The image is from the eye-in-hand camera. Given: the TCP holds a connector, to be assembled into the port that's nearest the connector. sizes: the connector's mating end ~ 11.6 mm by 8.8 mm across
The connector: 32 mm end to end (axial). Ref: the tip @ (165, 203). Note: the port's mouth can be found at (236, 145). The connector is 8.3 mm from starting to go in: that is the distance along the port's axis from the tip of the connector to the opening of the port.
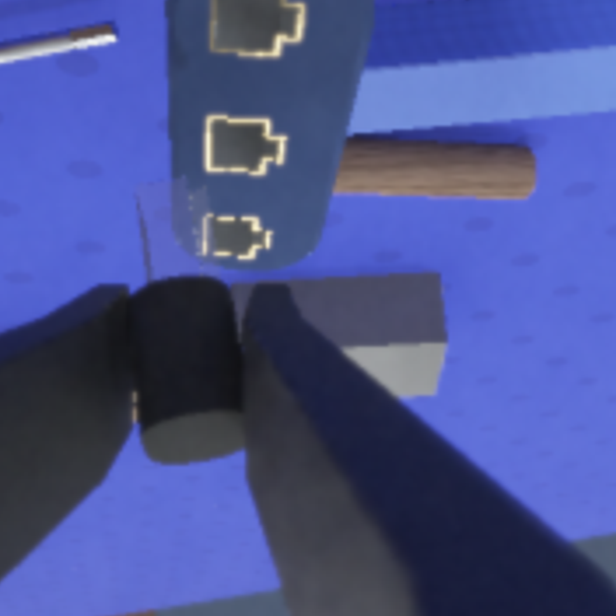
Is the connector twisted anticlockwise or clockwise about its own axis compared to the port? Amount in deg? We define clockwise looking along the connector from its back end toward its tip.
Anticlockwise, 6°
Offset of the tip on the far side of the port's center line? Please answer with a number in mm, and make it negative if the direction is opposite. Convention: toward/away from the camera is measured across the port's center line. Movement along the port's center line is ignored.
2.6
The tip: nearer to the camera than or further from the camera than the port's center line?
Further
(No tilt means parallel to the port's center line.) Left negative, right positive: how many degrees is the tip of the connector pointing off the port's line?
-12°
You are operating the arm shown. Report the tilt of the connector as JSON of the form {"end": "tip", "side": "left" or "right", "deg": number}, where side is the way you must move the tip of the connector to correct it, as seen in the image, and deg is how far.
{"end": "tip", "side": "right", "deg": 12}
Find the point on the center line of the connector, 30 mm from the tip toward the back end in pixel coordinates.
(197, 421)
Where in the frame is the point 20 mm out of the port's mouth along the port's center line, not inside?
(226, 281)
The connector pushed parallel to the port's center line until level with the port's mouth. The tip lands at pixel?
(171, 149)
